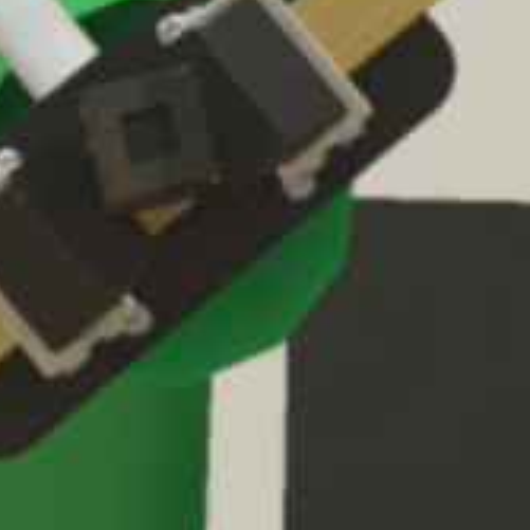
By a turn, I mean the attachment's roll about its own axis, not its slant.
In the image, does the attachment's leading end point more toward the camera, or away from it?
Toward
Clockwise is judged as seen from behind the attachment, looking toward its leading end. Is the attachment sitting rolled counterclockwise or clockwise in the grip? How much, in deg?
Counterclockwise, 26°
